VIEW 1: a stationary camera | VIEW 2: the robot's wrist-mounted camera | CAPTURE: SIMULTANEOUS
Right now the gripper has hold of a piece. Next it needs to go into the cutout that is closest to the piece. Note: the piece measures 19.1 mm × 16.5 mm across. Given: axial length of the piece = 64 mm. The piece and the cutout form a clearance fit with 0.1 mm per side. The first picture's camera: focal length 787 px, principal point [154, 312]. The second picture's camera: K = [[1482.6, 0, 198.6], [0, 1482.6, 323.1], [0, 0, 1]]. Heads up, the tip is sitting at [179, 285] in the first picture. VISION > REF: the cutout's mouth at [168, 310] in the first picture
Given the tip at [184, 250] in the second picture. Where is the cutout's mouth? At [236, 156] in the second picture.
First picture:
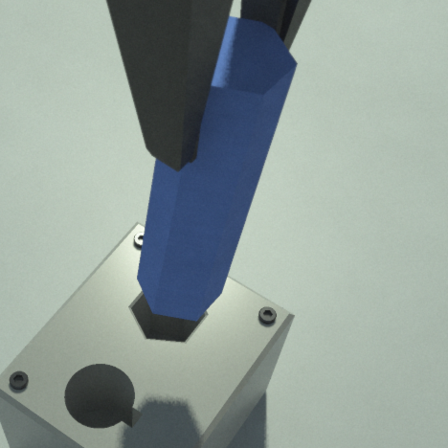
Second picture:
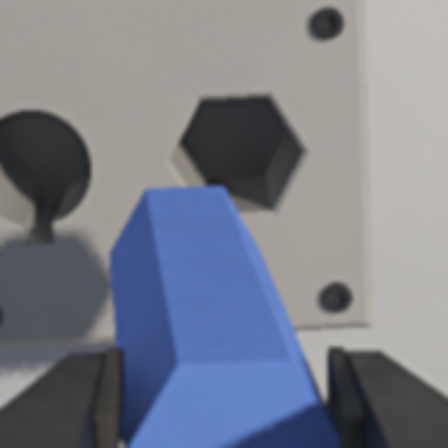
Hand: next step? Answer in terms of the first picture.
Swing the piece's rear end 4.1° left and 2.7° closer to the camera, pivoting on its tip. Turn it 3.0° counterclockwise, as seen from its rear end. Move the piece 2 mm left and 10 mm farther from the camera. Then push it straight in.
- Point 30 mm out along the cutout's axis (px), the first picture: [174, 244]
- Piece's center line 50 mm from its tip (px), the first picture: [219, 119]
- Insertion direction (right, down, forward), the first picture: [-0.03, 0.50, 0.87]
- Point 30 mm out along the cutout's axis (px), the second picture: [242, 199]
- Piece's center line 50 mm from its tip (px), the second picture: [220, 393]
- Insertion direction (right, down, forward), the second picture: [0.00, -0.28, 0.96]
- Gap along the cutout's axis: 28 mm
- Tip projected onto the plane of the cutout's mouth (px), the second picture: [186, 204]
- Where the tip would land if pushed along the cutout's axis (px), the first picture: [172, 345]

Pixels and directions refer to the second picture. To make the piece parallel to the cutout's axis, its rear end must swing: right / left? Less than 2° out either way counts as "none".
Left

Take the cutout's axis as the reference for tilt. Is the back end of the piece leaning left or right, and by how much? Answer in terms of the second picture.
Right, 4.5°

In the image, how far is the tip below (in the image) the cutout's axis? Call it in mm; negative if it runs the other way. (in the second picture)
+7

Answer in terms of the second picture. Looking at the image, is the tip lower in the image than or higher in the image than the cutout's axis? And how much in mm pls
Lower, 7 mm
